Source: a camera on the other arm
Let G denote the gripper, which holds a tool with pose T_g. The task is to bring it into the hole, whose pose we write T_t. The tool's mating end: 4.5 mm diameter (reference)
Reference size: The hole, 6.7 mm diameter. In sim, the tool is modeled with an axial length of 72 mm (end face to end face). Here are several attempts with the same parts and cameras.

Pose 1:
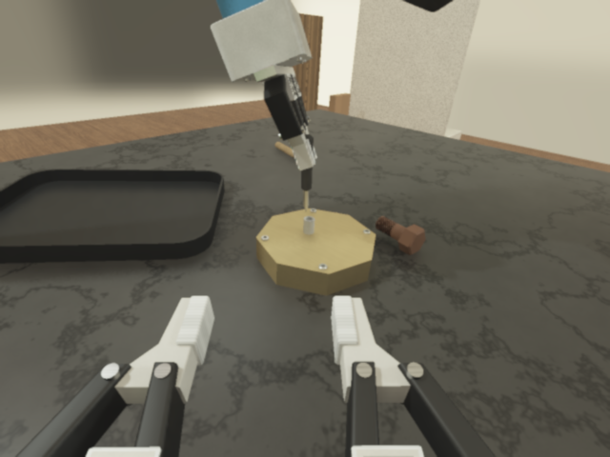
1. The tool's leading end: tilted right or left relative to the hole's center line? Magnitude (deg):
right, 2°

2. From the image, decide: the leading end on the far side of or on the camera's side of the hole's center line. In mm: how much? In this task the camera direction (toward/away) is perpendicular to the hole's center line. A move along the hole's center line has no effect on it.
far side, 0.4 mm

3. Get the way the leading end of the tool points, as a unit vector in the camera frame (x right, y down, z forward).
[-0.02, 0.79, 0.62]

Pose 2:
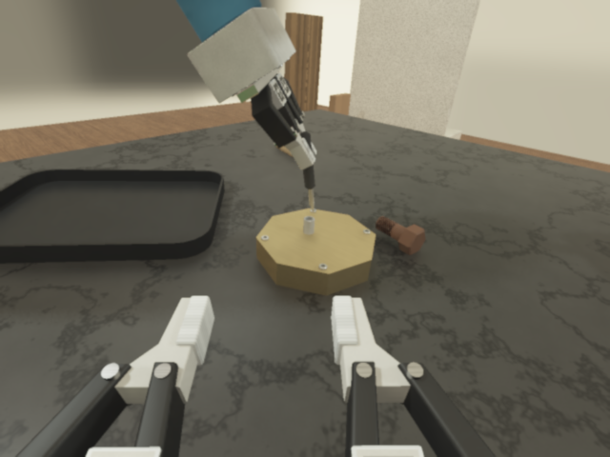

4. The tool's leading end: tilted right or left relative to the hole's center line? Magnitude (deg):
right, 9°

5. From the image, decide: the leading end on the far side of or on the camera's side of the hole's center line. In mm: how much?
0.0 mm

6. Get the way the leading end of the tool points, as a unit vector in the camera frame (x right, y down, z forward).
[0.10, 0.83, 0.55]

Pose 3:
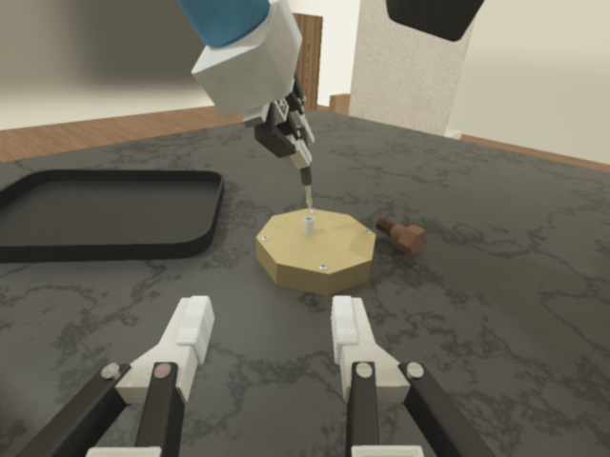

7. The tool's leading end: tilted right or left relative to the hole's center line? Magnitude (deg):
right, 10°

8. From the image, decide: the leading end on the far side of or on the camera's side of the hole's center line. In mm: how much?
far side, 2.3 mm

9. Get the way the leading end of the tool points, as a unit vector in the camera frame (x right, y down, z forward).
[0.12, 0.91, 0.40]

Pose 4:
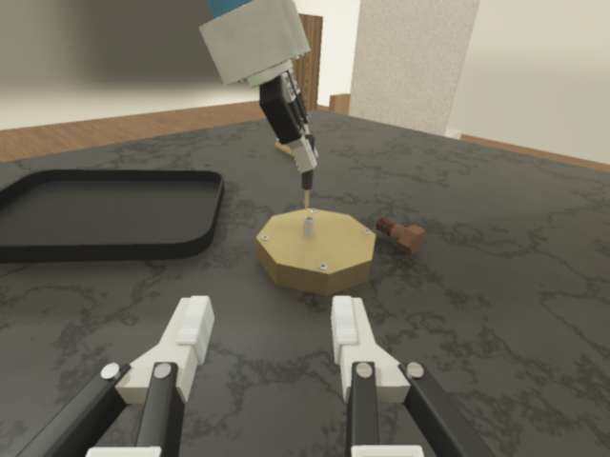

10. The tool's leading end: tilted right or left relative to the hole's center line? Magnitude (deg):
right, 1°

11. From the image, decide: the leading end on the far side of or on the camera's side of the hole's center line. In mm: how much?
camera's side, 3.1 mm

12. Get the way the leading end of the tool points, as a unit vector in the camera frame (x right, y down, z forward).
[-0.03, 0.72, 0.70]

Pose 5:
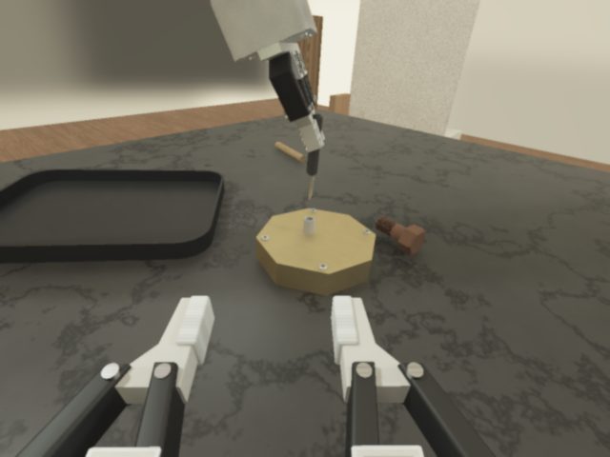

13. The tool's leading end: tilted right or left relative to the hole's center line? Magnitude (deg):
left, 1°

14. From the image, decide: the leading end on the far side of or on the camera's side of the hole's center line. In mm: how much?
camera's side, 5.4 mm

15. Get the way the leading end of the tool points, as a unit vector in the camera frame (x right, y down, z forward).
[-0.07, 0.83, 0.55]

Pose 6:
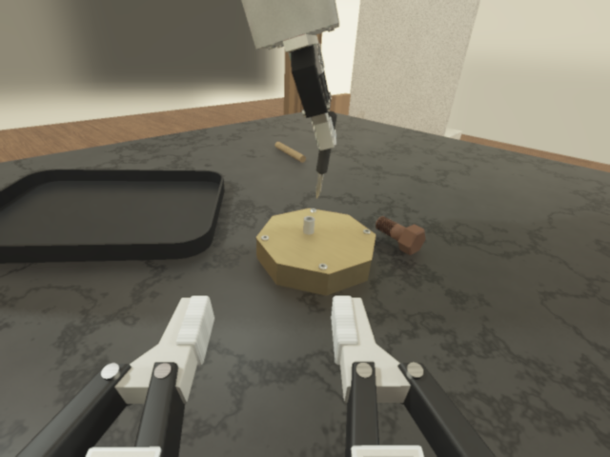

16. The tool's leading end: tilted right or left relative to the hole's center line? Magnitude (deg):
left, 4°

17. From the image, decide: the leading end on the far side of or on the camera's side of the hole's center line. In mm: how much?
camera's side, 9.8 mm

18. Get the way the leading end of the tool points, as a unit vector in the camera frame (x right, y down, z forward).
[-0.13, 0.82, 0.56]

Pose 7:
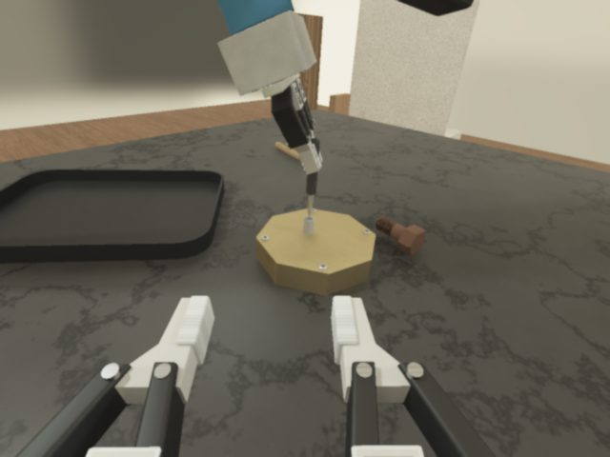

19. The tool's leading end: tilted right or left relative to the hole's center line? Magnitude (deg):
0°

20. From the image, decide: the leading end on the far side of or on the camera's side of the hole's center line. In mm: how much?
0.0 mm

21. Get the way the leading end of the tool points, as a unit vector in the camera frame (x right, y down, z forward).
[-0.05, 0.86, 0.51]

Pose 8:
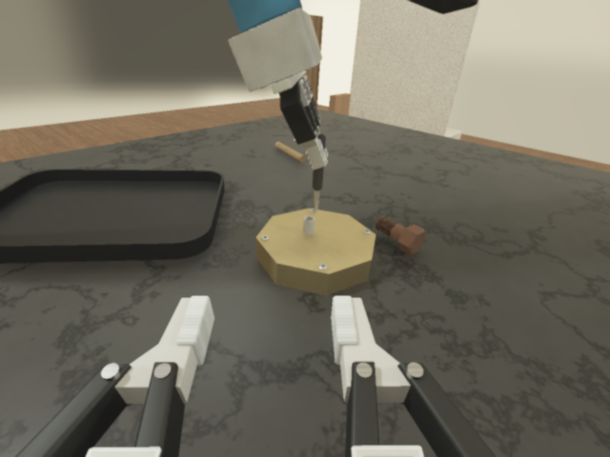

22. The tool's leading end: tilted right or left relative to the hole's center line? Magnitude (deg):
right, 1°

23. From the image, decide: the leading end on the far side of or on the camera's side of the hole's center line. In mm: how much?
far side, 5.2 mm

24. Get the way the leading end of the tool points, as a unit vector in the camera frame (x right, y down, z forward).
[-0.04, 0.88, 0.48]
